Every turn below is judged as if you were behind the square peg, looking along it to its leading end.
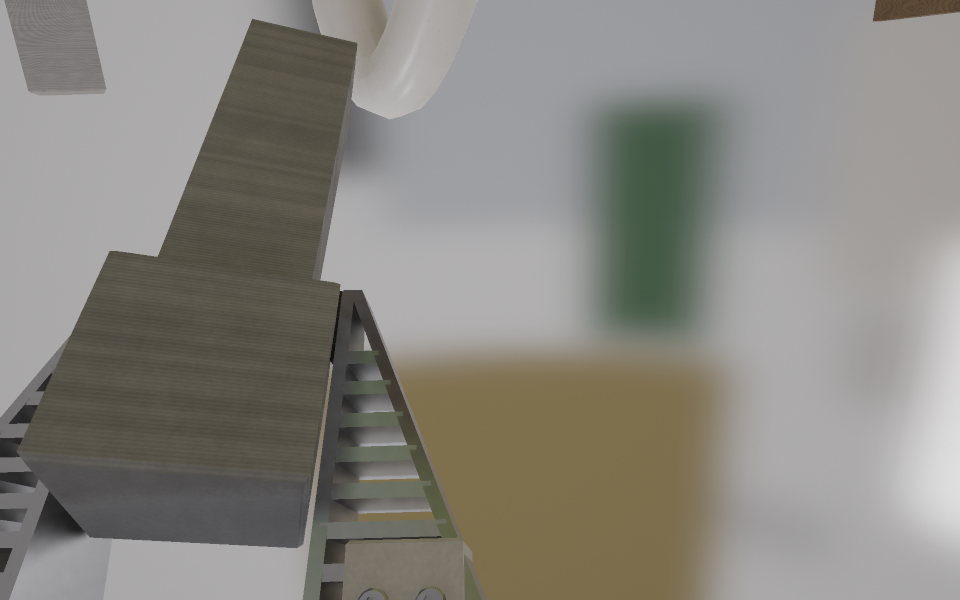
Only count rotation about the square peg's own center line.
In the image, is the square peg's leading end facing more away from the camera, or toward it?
Away

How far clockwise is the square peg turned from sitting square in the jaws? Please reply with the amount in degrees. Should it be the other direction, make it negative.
17.2

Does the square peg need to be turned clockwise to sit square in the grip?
No
